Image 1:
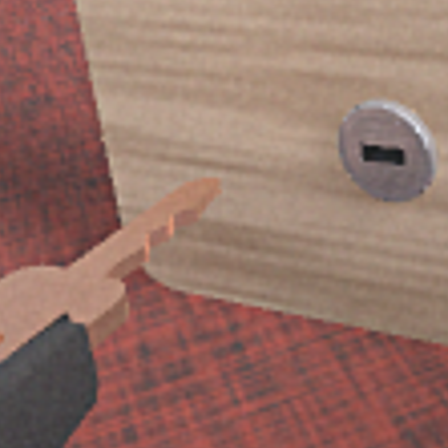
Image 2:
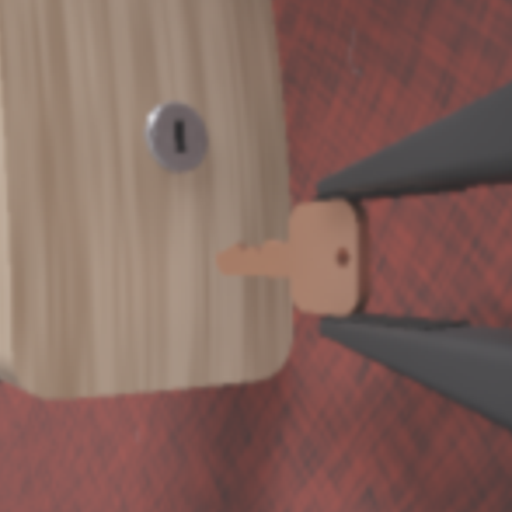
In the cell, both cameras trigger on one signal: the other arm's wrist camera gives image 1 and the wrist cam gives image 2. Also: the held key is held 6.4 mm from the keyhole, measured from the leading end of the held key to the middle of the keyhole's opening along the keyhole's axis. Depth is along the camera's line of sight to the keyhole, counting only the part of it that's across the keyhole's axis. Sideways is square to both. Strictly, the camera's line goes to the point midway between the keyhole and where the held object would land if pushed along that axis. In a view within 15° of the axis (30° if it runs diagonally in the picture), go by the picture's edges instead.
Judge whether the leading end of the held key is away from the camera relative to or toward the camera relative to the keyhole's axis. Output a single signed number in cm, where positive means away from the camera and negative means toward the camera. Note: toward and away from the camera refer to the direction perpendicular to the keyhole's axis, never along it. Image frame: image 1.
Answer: 2.7
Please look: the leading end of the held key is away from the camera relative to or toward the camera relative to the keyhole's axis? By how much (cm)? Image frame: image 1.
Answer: away, 2.7 cm
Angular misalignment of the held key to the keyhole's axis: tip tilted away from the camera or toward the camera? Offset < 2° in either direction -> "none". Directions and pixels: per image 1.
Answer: none
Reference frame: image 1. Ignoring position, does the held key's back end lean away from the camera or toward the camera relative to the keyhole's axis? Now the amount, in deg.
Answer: 0°
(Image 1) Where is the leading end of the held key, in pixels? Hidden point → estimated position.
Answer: (214,184)
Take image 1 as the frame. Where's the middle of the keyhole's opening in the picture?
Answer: (383,154)
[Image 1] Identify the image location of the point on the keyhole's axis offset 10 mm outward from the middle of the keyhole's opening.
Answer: (350,184)
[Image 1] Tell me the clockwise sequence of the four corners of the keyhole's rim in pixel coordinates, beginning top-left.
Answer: (360,143), (404,148), (406,166), (362,160)
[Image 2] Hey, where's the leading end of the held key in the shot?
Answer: (219,258)
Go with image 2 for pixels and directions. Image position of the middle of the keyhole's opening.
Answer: (179,136)
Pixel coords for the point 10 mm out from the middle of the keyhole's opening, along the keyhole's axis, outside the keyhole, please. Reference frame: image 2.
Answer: (200,130)
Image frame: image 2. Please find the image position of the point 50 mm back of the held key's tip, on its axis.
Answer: (359,257)
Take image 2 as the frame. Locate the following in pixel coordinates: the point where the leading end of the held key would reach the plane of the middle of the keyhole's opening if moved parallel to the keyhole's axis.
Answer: (205,258)
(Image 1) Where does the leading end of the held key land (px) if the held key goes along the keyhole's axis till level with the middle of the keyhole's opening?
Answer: (237,167)
